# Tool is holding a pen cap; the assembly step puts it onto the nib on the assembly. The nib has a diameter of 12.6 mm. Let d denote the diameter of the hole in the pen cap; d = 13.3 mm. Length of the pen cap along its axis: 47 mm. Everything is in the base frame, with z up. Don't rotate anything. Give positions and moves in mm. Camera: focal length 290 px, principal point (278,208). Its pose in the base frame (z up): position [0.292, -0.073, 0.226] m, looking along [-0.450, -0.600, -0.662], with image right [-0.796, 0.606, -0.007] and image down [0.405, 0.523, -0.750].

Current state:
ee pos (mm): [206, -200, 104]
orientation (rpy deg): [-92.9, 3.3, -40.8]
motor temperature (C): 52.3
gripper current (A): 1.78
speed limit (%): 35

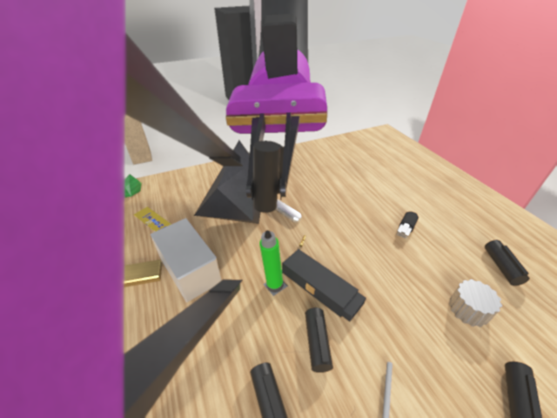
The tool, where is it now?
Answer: [206, -200, 104]

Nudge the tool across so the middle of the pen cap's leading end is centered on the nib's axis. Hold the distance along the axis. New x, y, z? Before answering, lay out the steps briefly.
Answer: Now at [206, -200, 104]
Move by [0, -3, 0]
x: 206 + 0 = 206
y: -200 - 3 = -203
z: 104 + 0 = 104
=> [206, -203, 104]

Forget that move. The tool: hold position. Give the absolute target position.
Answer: [206, -200, 104]
